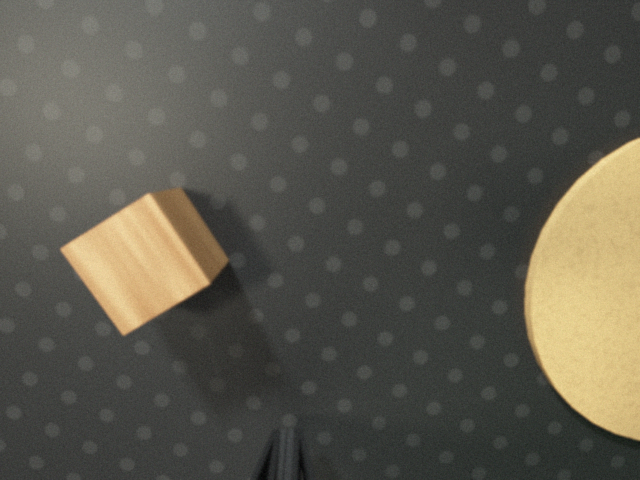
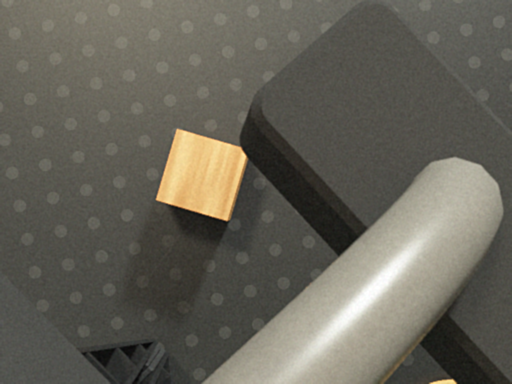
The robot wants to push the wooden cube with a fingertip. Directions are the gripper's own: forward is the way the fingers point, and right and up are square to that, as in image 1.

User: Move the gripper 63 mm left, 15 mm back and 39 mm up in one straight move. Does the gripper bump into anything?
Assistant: No.

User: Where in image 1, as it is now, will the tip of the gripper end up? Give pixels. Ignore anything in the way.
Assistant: (26, 355)
